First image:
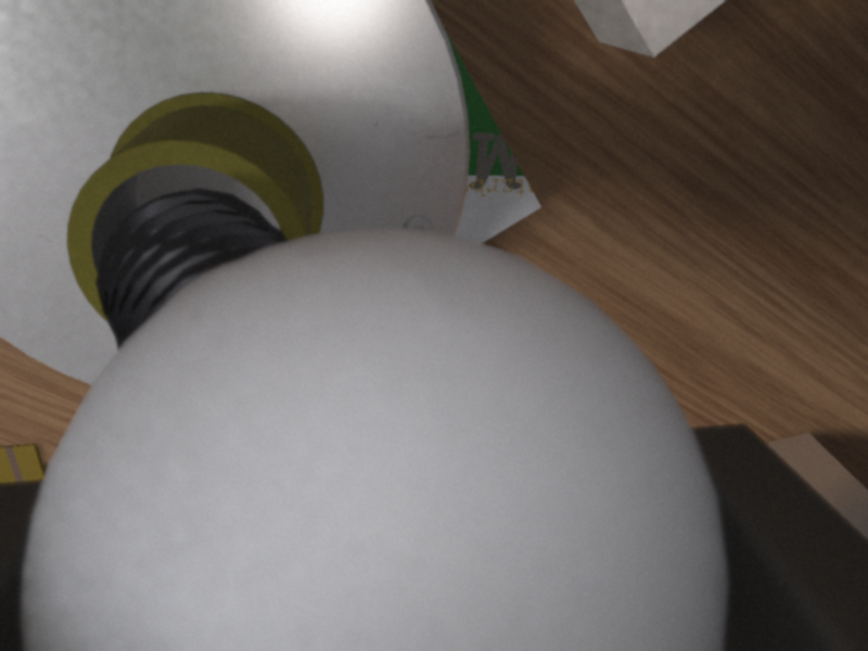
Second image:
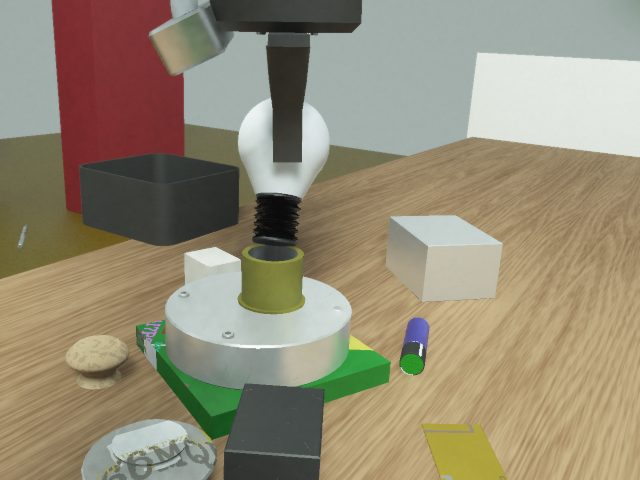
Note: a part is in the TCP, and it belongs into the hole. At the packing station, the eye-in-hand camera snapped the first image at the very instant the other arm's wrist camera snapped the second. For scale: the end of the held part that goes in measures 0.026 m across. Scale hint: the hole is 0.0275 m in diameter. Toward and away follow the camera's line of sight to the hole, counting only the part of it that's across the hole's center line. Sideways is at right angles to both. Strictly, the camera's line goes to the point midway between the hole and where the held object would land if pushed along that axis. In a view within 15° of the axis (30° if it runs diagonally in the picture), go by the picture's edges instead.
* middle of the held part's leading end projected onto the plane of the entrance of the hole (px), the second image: [274, 252]
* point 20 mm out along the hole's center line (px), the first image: [162, 318]
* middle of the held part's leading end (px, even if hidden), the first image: [192, 274]
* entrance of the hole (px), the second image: [273, 252]
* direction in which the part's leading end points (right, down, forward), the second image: [-0.09, 0.99, -0.13]
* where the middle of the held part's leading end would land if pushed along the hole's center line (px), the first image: [198, 260]
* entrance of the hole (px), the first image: [191, 257]
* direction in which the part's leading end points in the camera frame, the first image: [-0.53, -0.44, 0.72]
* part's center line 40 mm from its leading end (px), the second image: [281, 172]
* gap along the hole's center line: 5.1 mm
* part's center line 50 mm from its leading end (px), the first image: [348, 492]
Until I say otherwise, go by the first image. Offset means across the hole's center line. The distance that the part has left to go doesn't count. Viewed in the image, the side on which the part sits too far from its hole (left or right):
Right
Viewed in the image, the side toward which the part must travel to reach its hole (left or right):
Left
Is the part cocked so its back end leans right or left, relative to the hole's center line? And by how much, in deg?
right, 23°
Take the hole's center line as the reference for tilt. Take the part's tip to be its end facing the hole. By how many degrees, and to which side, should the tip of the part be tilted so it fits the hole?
23° to the right
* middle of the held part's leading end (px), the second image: [274, 243]
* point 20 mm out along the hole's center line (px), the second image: [274, 218]
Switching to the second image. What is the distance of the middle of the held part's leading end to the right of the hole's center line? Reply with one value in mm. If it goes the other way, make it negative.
+0.6
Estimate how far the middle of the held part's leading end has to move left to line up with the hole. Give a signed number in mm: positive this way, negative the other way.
+0.6
